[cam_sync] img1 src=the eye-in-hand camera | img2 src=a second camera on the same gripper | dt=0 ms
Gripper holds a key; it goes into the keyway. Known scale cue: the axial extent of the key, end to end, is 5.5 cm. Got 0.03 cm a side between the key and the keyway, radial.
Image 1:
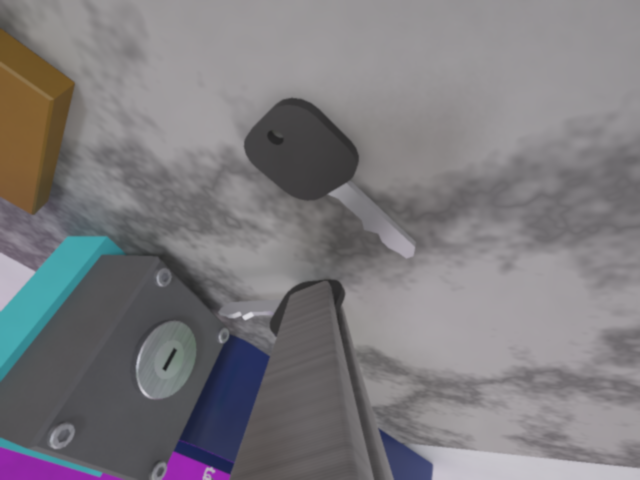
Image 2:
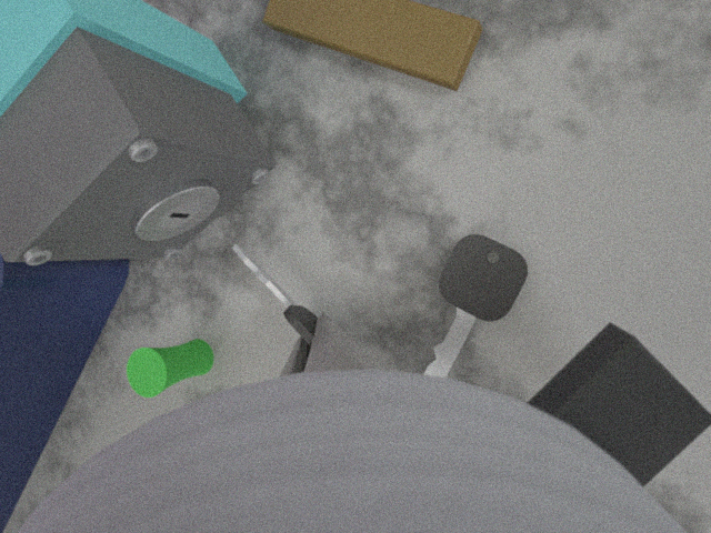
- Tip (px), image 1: x=221, y=311
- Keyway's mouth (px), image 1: x=169, y=359
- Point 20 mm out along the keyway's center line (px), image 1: x=211, y=367
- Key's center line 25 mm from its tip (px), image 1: x=267, y=309
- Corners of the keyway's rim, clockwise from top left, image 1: x=173, y=347, x=177, y=350, x=165, y=371, x=161, y=369
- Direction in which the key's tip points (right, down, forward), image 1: [-0.82, 0.13, 0.55]
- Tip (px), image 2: x=235, y=246
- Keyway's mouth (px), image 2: x=179, y=215
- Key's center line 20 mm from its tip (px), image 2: x=272, y=286
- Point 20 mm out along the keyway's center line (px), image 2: x=211, y=267
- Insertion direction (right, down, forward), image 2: [-0.54, -0.82, 0.18]
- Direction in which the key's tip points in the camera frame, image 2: [-0.69, -0.69, 0.24]
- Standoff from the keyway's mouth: 11.2 mm
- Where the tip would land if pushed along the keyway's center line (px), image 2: x=219, y=220
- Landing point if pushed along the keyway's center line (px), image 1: x=199, y=309
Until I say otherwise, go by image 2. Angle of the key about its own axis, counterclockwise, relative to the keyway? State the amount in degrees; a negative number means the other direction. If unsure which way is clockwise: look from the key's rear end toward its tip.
-10.7
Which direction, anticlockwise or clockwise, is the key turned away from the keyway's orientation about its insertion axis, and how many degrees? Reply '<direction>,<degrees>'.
clockwise,10.7
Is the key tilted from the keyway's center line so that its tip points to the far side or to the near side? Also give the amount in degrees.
Far side, 5.7°
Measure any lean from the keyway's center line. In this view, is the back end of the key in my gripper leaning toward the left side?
No
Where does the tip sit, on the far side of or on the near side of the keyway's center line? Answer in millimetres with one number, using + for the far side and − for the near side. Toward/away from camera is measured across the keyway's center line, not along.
19.9
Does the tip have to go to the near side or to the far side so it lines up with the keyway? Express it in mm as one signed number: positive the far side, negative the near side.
-19.9
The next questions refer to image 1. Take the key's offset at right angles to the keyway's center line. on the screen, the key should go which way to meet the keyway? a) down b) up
a
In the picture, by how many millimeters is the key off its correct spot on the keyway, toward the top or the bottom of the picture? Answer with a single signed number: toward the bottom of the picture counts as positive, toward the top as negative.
-20.3 mm
